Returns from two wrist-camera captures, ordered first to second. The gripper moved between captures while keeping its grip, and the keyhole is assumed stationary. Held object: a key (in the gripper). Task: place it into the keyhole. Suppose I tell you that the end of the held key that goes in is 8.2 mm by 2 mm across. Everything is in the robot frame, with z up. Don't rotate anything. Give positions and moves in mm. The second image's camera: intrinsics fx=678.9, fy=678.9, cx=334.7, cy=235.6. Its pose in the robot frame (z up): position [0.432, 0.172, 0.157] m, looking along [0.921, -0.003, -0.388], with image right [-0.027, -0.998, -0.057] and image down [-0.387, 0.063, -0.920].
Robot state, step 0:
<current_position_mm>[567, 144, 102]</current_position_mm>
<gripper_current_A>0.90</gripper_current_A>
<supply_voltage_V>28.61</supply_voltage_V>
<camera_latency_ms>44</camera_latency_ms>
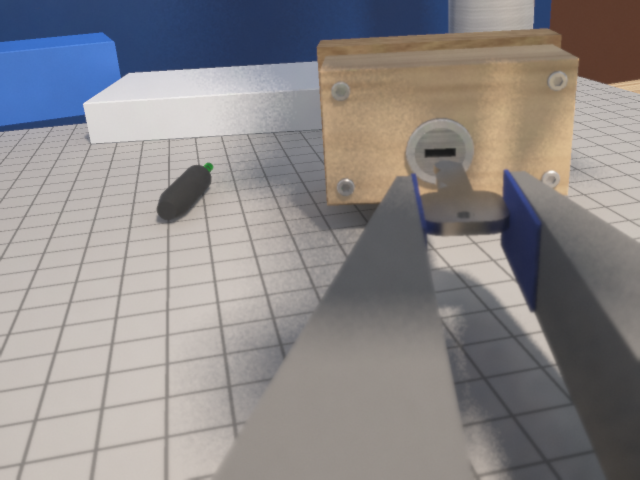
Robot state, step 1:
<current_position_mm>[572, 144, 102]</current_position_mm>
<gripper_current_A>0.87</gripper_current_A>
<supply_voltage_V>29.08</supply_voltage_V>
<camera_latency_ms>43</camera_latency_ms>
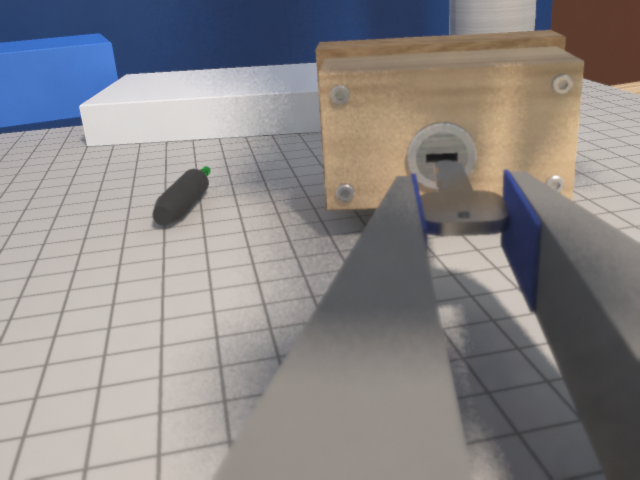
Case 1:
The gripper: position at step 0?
[567, 144, 102]
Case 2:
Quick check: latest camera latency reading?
43 ms
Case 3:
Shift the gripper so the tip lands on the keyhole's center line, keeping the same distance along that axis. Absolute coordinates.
[572, 144, 102]
